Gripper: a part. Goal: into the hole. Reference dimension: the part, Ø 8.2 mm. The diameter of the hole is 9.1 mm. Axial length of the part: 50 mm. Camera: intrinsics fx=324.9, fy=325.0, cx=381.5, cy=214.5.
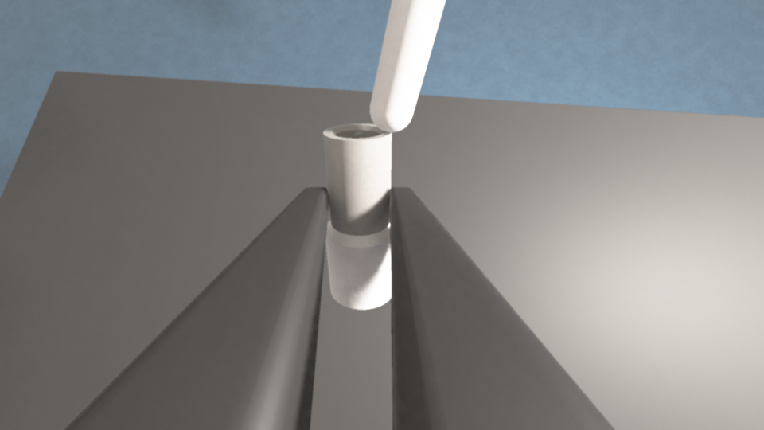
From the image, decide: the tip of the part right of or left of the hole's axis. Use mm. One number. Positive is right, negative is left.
+6
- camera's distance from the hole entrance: 6.7 cm
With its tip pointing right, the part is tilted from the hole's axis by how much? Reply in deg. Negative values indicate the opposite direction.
-13
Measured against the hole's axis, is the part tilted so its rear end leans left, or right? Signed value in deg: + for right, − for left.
+13
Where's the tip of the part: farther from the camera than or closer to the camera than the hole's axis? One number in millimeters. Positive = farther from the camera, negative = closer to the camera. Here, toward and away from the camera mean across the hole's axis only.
-1
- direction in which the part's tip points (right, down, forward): [-0.23, 0.81, 0.55]
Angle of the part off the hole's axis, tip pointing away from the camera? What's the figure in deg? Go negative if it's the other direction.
+6
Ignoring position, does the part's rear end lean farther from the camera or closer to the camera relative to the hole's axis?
closer
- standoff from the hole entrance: 0 mm
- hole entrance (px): (357,131)
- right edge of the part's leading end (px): (395,132)
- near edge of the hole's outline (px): (356,137)
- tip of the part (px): (386,130)
